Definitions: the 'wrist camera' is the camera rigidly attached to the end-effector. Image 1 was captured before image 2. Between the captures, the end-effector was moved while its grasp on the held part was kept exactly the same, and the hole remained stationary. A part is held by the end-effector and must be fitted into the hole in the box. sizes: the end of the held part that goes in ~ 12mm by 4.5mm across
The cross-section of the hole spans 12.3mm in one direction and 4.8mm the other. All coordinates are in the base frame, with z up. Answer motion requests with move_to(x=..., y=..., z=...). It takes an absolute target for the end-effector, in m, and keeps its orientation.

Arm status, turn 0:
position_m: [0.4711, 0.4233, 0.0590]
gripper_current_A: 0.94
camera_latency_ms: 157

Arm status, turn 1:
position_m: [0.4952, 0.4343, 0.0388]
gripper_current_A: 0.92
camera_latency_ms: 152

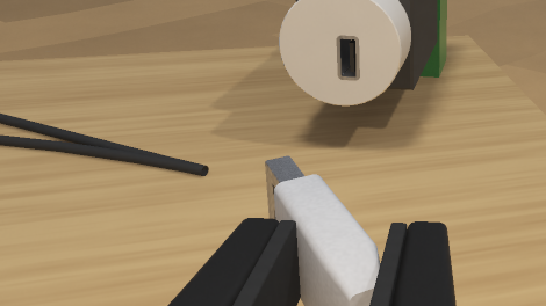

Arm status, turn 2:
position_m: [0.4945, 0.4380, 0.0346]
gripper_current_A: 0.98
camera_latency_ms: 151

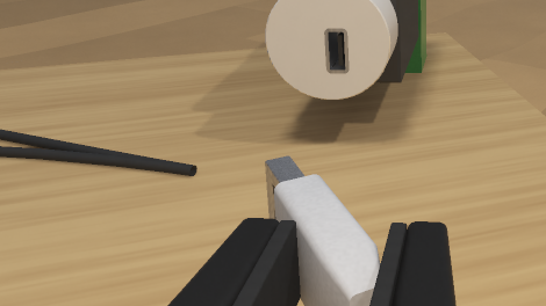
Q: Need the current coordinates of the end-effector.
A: [0.4945, 0.4380, 0.0346]
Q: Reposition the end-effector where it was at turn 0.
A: move_to(x=0.4711, y=0.4233, z=0.0590)
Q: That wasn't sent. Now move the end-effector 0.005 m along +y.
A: move_to(x=0.4945, y=0.4430, z=0.0346)
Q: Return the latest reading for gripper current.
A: 0.98 A
